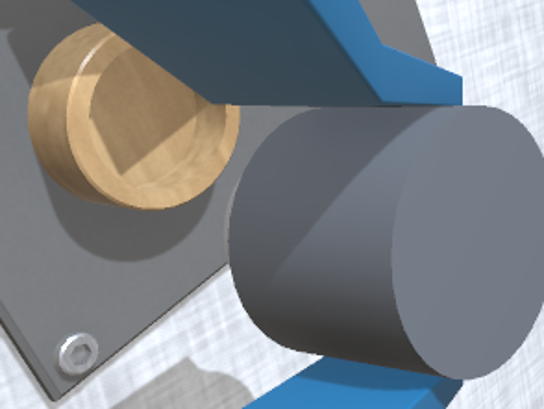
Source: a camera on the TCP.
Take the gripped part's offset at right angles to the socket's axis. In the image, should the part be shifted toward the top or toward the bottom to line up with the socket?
Toward the top

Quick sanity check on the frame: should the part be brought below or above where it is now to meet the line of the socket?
Above

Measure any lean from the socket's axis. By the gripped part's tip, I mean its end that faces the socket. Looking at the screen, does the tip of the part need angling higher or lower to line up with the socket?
Higher
